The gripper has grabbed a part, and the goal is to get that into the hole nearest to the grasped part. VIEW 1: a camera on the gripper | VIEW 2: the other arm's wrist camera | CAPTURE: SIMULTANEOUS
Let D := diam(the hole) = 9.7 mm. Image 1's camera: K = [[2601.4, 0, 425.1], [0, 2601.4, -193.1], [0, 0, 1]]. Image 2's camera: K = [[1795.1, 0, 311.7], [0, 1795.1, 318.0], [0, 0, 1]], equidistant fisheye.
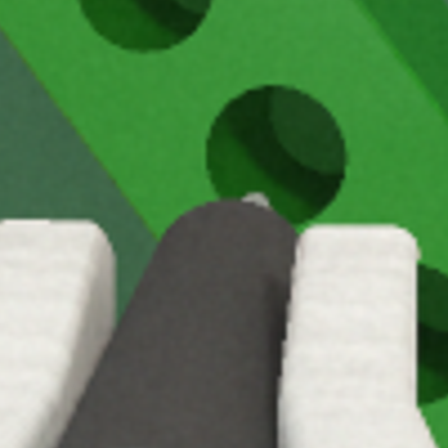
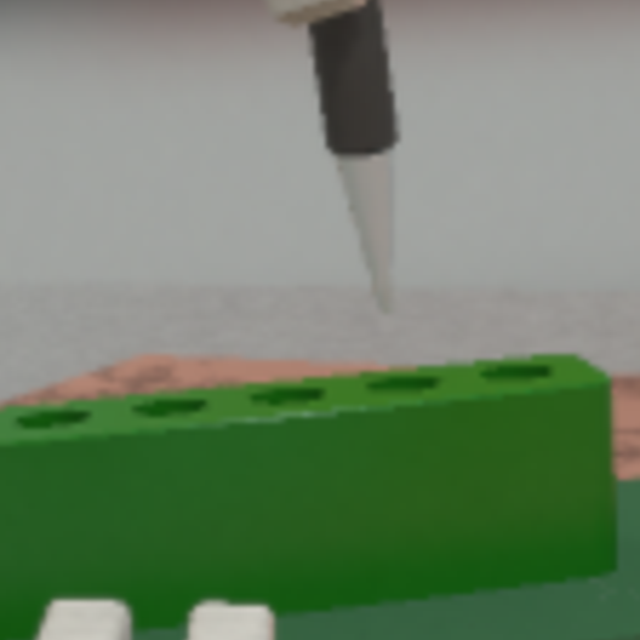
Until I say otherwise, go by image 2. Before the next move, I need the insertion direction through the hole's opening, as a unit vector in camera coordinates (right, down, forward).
[0.07, 0.98, 0.17]

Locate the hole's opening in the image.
[403, 384]

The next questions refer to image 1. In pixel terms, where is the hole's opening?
[275, 156]

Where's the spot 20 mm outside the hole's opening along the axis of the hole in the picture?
[206, 214]

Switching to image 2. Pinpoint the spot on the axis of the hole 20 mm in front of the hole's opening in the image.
[393, 227]

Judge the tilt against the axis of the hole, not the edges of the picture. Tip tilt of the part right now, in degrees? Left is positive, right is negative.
-3.9°

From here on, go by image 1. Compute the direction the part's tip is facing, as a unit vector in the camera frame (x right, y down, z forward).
[0.00, -0.04, 1.00]

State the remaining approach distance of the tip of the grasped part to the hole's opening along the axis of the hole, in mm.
9.5 mm

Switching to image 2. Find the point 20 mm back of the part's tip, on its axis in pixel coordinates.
[364, 157]

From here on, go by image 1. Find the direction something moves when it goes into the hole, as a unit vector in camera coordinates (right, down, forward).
[0.15, -0.04, 0.99]

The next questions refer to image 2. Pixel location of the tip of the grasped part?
[386, 311]

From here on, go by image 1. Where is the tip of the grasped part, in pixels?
[255, 205]

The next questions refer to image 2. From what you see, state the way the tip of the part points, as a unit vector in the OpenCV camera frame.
[0.14, 0.94, 0.30]

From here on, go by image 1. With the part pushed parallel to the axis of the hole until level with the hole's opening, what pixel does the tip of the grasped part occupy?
[285, 178]

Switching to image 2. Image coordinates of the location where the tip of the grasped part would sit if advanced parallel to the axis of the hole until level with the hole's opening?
[391, 384]

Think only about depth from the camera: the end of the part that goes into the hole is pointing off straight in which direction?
Away from the camera

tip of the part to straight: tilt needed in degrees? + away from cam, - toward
-7.9°
